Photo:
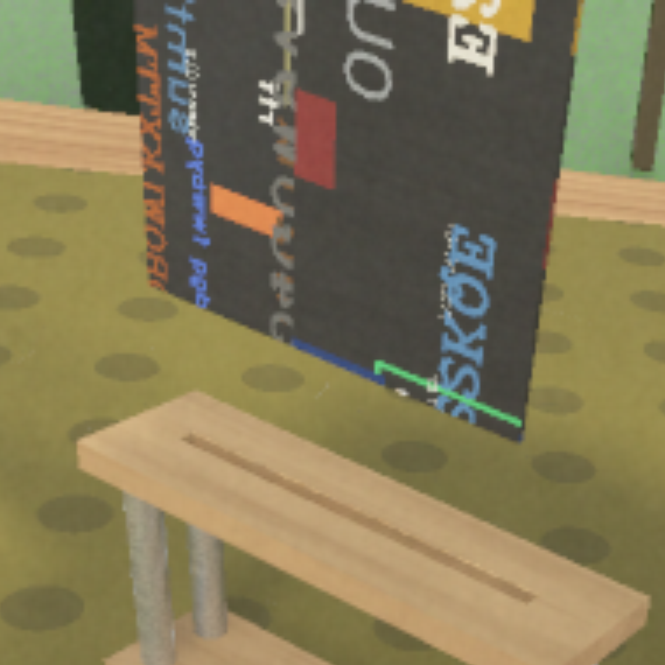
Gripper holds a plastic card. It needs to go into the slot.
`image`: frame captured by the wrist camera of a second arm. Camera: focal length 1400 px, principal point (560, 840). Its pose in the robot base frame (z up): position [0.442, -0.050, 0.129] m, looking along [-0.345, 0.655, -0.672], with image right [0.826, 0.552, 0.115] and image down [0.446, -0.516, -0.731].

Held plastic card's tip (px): (326, 360)
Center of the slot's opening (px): (350, 512)
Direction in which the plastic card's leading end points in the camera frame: [-0.15, 0.73, 0.67]
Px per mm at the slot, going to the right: 8.1
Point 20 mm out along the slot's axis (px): (352, 358)
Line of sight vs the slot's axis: 60°
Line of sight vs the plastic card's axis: 66°
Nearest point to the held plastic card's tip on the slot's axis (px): (352, 371)
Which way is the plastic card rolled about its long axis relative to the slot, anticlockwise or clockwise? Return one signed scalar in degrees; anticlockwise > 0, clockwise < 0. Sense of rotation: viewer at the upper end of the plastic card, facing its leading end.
2
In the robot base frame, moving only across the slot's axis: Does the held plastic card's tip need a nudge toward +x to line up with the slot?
Yes
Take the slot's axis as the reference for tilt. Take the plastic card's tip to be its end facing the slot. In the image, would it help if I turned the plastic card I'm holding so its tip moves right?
Yes
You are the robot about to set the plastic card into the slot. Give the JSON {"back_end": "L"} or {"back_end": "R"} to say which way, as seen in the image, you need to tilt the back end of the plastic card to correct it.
{"back_end": "L"}
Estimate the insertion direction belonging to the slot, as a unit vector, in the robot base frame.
[0.00, 0.00, -1.00]
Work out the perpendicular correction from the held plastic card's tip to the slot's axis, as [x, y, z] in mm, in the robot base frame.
[3.8, 0.1, 0.0]
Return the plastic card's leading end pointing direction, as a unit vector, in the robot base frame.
[-0.03, -0.02, -1.00]
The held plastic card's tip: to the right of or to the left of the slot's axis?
Left
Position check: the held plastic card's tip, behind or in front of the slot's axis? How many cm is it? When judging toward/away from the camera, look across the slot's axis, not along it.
Behind, 0.2 cm
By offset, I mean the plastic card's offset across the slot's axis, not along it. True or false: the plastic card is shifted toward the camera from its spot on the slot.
False
